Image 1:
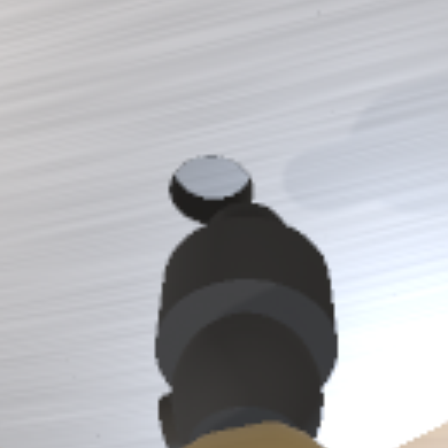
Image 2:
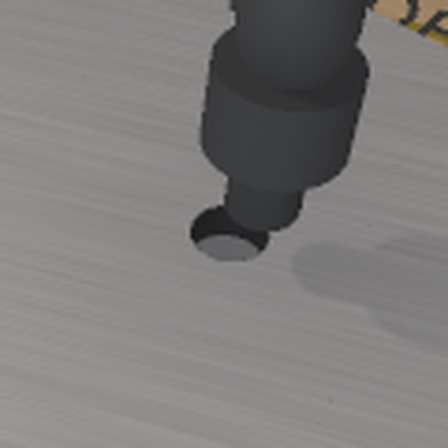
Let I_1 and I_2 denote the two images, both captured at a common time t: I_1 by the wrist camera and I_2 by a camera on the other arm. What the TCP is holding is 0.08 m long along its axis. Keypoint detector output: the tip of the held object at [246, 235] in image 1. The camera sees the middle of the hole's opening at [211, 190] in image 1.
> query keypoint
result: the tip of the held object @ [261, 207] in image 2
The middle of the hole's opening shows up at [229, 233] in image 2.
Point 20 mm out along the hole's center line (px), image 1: [207, 260]

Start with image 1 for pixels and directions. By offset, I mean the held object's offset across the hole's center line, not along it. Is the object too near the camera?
No
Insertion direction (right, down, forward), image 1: [-0.02, -0.37, 0.93]
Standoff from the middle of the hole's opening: 11 mm

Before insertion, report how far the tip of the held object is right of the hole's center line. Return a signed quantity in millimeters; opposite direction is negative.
6

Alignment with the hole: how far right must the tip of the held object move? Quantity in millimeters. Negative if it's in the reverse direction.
-6
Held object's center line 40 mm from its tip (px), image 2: [298, 18]
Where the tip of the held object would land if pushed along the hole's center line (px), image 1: [246, 197]
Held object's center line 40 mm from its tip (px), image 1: [246, 392]
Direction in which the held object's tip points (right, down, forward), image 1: [-0.02, -0.30, 0.95]

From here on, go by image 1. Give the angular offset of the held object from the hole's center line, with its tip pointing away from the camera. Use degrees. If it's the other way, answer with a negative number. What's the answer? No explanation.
4.1
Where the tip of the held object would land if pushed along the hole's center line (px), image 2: [255, 251]
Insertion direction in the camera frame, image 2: [0.01, 0.61, 0.79]
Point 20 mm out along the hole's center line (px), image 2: [240, 153]
